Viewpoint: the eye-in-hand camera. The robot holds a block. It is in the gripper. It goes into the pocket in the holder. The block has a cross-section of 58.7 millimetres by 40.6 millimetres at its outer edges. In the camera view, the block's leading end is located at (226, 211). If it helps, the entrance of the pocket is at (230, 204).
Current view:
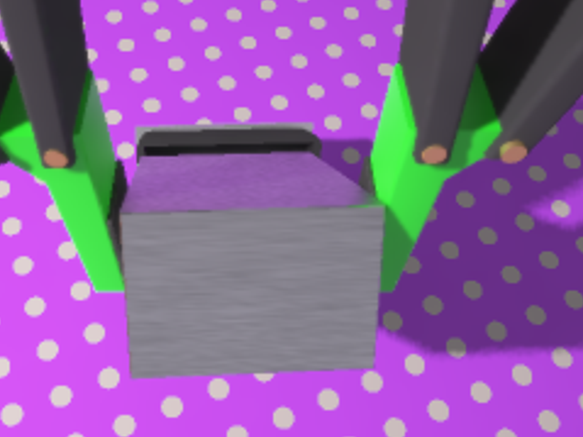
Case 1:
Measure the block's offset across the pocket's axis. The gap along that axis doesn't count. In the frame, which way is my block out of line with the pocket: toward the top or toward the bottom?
top

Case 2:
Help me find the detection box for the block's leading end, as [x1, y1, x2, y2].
[140, 152, 309, 267]

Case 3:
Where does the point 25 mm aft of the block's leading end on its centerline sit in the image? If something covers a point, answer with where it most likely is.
(232, 229)

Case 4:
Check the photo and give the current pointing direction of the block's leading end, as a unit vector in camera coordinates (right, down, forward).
[-0.05, -0.30, 0.95]

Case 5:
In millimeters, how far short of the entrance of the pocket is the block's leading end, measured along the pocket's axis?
Hard to tell from nearly end-on: probably 8 to 33 mm. A look from the side would help.

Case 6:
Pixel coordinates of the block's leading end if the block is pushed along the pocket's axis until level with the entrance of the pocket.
(221, 194)
